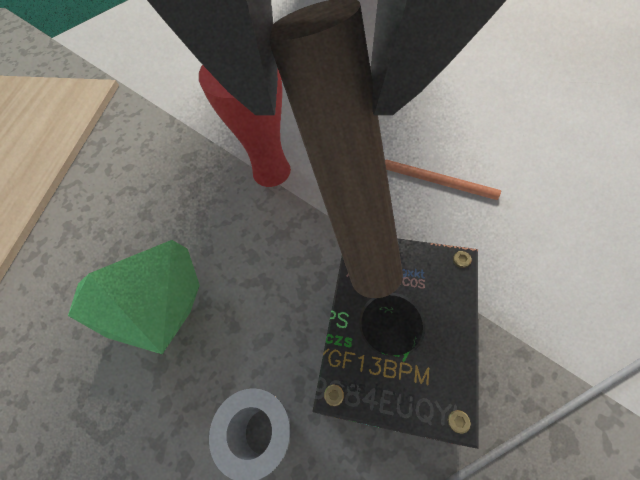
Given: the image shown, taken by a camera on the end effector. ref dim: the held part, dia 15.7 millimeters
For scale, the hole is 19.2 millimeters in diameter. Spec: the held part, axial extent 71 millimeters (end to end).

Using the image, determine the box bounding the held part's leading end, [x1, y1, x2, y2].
[351, 256, 402, 298]

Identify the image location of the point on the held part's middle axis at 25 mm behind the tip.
(362, 218)

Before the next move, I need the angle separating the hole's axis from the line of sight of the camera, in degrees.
16

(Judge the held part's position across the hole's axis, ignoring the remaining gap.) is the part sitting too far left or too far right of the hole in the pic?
too far left

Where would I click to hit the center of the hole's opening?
(392, 323)

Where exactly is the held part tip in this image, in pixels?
(376, 276)

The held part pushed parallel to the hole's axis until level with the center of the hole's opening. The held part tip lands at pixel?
(374, 288)

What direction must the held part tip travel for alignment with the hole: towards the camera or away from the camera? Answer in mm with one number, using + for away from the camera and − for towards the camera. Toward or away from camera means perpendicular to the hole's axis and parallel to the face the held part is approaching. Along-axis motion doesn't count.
-9.9

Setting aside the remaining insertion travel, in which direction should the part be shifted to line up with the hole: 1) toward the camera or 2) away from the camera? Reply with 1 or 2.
1

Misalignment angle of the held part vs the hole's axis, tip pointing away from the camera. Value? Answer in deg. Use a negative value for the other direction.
-11

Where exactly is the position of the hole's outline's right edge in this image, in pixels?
(422, 332)

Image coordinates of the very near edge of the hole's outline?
(385, 353)
